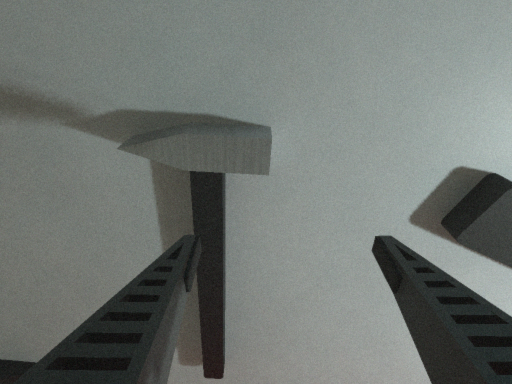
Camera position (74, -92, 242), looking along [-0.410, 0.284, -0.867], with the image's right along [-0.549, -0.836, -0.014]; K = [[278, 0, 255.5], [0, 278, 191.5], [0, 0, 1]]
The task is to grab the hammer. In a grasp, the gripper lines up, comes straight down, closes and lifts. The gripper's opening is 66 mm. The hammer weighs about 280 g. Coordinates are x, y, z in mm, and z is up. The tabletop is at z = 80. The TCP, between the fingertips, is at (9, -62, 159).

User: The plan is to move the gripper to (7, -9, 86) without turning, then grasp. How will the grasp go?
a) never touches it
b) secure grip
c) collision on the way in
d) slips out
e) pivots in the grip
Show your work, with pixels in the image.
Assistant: Open fingertips: (161, 205) and (260, 205)
Their height above the table: 6 mm
Way in: clear.
The fingers overlap it by 10 mm from their tips.
Width at the pads: 19 mm
Once gripped, the pads press on it head-on.
Weight: about 280 g
Center of mass: (212, 176), 24 mm horizontally from the middle of where it's gripped
The pads can hold that.
Answer: b

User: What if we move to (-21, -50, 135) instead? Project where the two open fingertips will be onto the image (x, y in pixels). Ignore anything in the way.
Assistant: (228, 259) and (357, 260)

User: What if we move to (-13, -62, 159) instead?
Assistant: (234, 277) and (393, 278)

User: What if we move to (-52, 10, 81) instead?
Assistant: (197, 266) and (281, 266)

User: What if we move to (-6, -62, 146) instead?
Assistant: (227, 245) and (375, 246)

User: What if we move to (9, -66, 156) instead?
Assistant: (211, 232) and (381, 232)

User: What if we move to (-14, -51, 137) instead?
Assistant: (222, 252) and (355, 253)

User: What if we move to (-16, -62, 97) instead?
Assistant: (245, 203) and (353, 203)

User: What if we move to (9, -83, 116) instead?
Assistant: (249, 168) and (382, 168)
